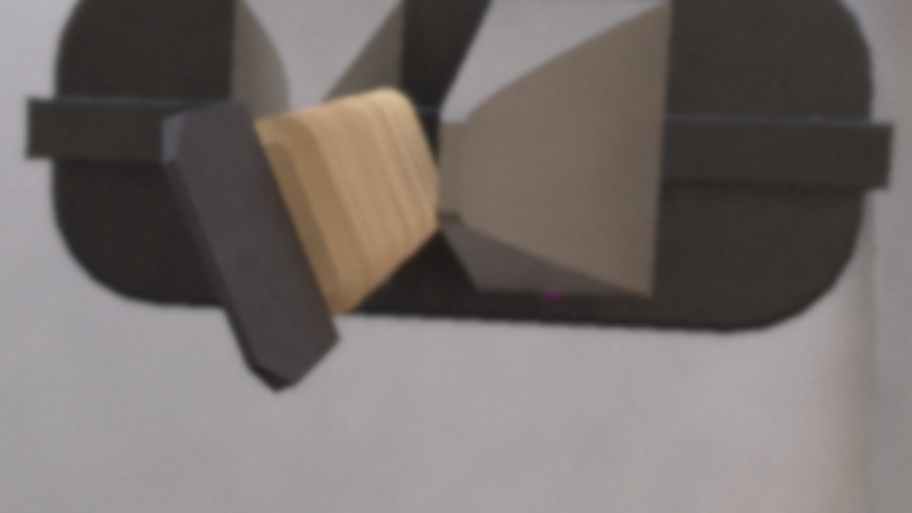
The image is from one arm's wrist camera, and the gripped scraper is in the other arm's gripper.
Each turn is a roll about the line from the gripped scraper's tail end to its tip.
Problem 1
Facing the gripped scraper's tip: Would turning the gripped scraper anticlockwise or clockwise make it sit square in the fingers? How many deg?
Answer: clockwise, 24.6°
